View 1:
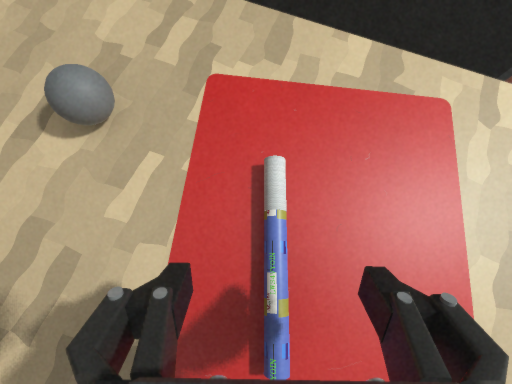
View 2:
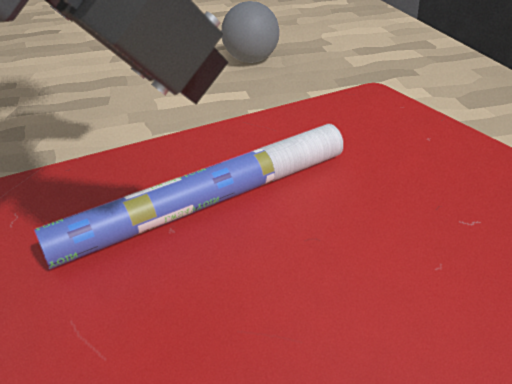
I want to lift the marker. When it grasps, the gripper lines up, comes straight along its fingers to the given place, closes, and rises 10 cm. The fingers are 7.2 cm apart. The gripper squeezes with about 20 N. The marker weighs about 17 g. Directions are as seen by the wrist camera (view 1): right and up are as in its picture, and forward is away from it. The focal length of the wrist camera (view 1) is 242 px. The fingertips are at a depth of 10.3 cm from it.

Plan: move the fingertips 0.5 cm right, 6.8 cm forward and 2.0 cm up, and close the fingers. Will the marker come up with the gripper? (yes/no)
yes

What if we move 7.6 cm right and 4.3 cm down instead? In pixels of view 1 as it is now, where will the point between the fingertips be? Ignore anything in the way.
(455, 381)

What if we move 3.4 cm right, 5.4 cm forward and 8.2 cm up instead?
(321, 122)
